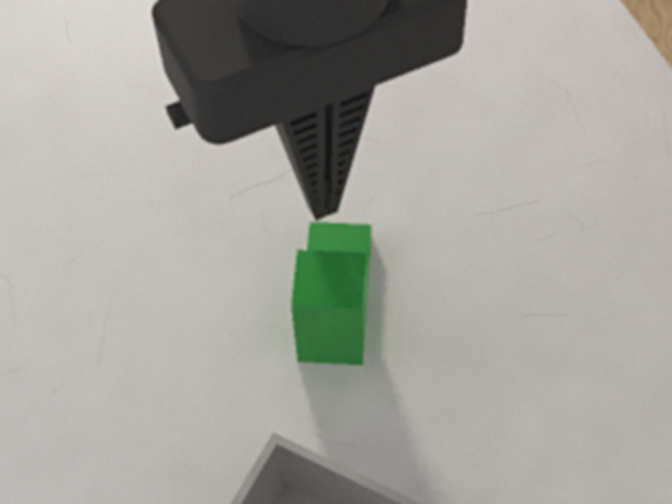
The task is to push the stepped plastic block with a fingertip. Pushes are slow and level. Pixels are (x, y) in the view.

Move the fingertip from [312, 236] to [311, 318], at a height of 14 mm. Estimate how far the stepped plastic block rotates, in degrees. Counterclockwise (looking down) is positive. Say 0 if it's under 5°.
30
